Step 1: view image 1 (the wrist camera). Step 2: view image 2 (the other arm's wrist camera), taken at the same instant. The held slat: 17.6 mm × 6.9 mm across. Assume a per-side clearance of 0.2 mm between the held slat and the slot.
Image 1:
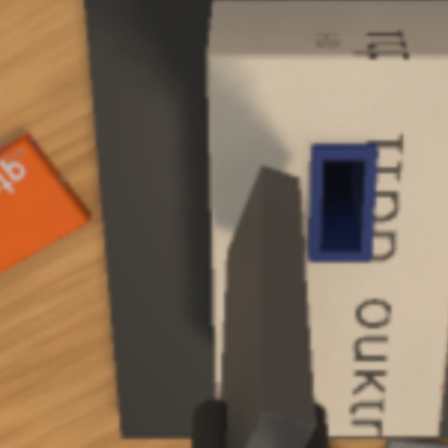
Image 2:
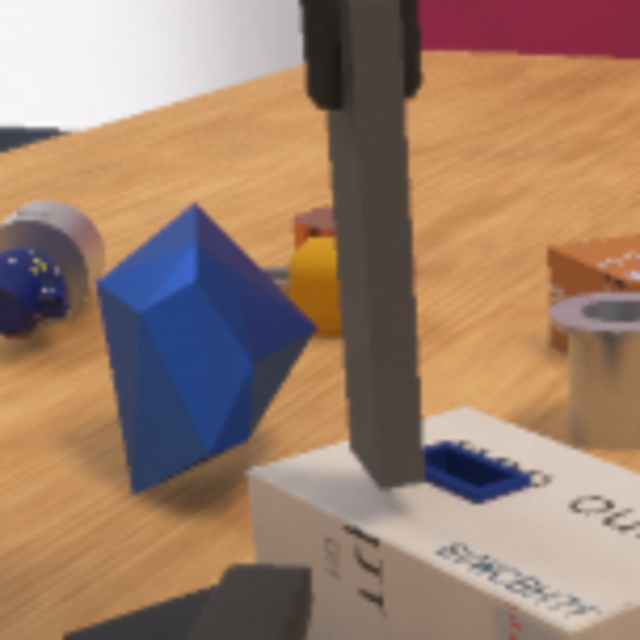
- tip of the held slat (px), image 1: [262, 215]
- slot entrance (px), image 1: [342, 207]
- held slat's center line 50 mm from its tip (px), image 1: [263, 384]
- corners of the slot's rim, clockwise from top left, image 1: [323, 159], [366, 159], [360, 252], [320, 252]
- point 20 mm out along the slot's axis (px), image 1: [349, 264]
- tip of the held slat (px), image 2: [386, 467]
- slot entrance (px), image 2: [461, 466]
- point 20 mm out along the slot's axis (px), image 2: [456, 342]
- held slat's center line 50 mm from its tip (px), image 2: [365, 130]
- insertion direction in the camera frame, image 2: [0.01, 0.92, 0.40]
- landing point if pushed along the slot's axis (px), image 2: [388, 488]
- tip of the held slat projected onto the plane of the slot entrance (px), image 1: [262, 205]
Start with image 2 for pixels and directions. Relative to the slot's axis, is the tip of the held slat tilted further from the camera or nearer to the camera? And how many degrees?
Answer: 0°
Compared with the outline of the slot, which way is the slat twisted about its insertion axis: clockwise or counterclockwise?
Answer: It's twisted clockwise.
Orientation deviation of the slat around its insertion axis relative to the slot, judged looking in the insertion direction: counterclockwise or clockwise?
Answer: clockwise
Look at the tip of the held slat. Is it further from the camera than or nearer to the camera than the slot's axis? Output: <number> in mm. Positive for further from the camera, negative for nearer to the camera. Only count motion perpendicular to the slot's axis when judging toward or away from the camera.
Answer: -7.9
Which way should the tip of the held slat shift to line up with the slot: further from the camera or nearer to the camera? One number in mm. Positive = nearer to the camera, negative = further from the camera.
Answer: -7.9
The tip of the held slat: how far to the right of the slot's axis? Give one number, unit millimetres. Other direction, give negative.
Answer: -11.4
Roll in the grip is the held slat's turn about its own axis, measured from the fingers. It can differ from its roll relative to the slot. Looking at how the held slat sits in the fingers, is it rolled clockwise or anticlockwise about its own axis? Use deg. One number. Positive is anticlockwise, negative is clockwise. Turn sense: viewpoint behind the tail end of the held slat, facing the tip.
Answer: -20
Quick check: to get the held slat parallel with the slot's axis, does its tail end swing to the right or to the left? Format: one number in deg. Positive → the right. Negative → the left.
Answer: 0
